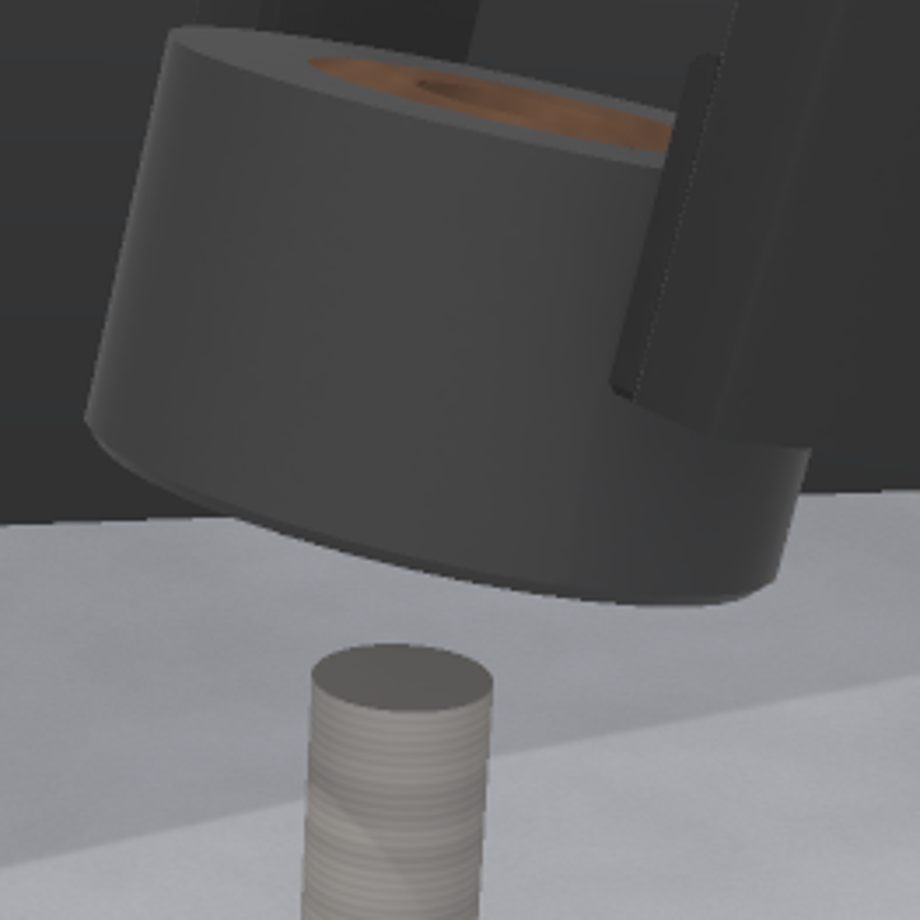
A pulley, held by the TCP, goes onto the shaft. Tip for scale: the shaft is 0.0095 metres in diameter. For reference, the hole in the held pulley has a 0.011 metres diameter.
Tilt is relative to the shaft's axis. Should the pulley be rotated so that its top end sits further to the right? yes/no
no
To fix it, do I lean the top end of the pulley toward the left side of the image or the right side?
Left side
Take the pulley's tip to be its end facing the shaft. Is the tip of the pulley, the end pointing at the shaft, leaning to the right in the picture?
No
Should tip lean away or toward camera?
away
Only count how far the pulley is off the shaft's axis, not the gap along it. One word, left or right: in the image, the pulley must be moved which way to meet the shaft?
left
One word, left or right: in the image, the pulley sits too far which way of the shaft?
right
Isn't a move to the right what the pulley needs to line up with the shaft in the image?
No
